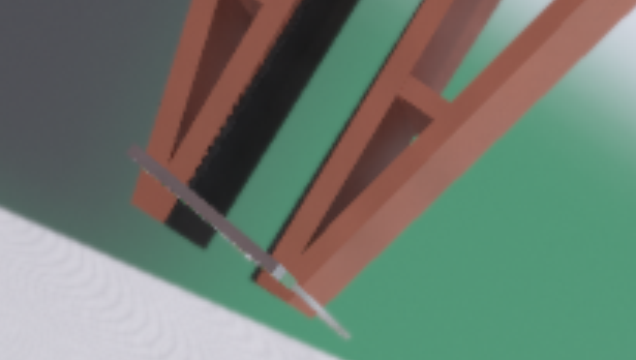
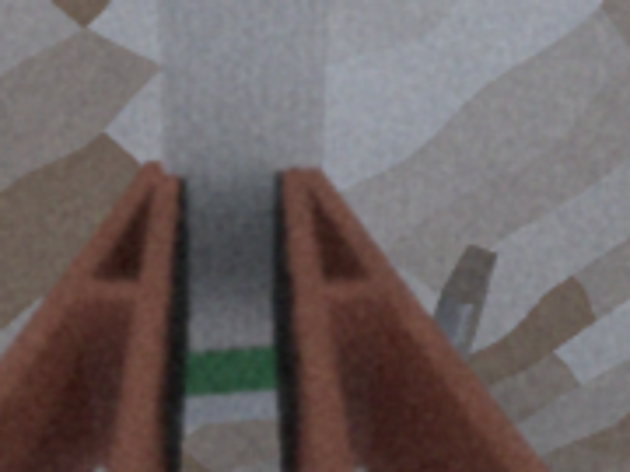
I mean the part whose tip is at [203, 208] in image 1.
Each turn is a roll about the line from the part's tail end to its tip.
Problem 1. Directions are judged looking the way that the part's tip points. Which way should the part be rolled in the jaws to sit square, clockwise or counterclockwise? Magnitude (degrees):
7° clockwise
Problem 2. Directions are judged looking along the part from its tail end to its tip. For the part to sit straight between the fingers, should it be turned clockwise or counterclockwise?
clockwise
